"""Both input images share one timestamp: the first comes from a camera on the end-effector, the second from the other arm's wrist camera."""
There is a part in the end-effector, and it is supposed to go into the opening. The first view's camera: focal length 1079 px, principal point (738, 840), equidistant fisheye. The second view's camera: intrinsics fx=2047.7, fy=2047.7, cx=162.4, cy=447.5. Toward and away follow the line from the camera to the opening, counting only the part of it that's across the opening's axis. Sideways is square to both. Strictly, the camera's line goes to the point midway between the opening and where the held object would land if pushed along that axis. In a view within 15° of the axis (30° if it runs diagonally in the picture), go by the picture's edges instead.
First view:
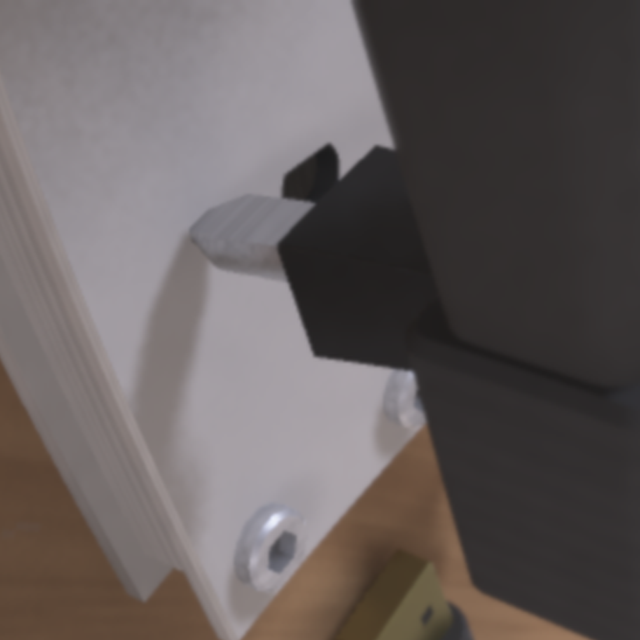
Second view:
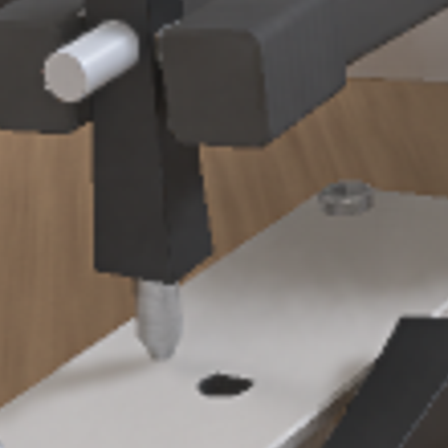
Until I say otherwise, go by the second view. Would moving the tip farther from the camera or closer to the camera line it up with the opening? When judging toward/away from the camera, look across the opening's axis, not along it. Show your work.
The second view: tip at (161, 356), opening at (225, 384)
The first view: tip at (201, 226), opening at (311, 180)
Let g be the gap along the axis, d the offset away from the second view's camera, and s the offset to the right in the second view
s ≈ -5.5 mm
In the second view it looks 3.5 mm out along the axis: 0.9 g + 0.44 d + 0.01 s = 3.5
In the first view it looks -5.4 mm out along the axis: 0.77 g - 0.62 d + 0.15 s = -5.4
Solving: g = 0.2 mm, d = 7.6 mm
Answer: closer
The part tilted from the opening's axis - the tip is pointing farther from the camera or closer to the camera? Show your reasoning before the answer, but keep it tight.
If it were straight, the part would be seen about 65° from end-on
It's seen about 63° from end-on
Its tail end leans 65 - 63 = 2° closer to the camera, so its tip points farther from the camera
Answer: farther
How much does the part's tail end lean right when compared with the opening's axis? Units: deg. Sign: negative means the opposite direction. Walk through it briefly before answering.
Tip at (161, 356)
30 mm back along its center line: (137, 55)
If it were straight, that would be at (118, 52)
The difference has a component of 19.0 px right
At about 11.28 px/mm, that's 19.0 / 11.28 = 1.7 mm
Its tail end leans asin(1.7 / 30) = 3° that way, so its tip points left
Answer: 3
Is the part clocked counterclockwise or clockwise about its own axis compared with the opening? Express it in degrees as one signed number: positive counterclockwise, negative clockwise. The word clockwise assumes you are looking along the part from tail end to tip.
5
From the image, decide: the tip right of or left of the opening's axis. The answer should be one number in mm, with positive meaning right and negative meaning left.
-5.5
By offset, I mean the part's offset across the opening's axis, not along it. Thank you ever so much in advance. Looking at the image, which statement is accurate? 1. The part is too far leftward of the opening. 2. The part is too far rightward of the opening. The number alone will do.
1
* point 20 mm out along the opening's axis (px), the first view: (596, 250)
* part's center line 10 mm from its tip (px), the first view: (345, 250)
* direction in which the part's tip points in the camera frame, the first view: [-0.93, -0.36, 0.07]
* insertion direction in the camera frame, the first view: [-0.90, -0.42, 0.10]
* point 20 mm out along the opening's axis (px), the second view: (199, 181)
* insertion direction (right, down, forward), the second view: [0.13, 0.88, 0.46]
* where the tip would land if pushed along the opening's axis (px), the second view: (162, 358)
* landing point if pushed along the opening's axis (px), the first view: (198, 226)
